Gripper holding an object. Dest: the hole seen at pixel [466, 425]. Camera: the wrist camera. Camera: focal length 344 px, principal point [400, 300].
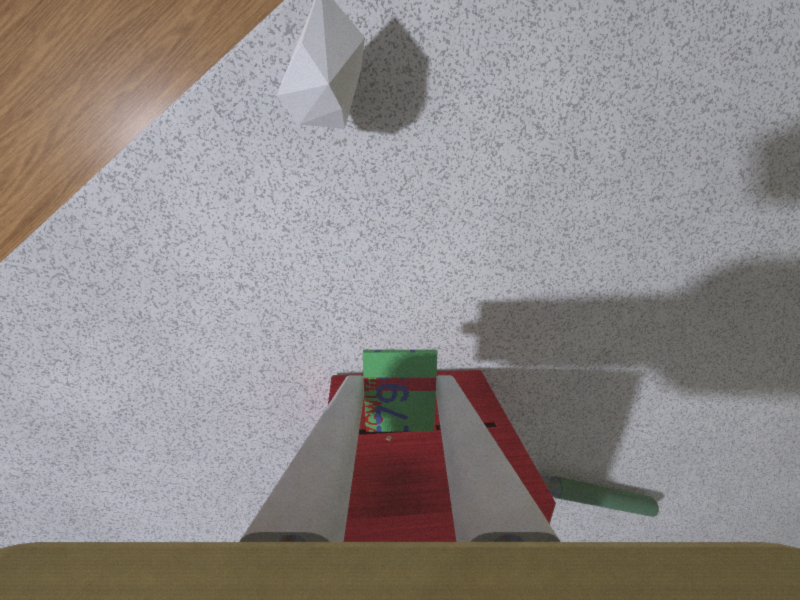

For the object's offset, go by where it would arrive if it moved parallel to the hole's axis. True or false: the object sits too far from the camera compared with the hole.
False

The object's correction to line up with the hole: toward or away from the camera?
Away

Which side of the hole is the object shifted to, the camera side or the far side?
The camera side, 15.8 mm.

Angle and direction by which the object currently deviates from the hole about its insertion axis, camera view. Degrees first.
6° clockwise

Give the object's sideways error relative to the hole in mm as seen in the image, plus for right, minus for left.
-24.6 mm

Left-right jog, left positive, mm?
-24.6 mm

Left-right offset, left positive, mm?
24.6 mm

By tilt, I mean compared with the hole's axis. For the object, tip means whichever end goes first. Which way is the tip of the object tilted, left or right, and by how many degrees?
Right, 2 degrees
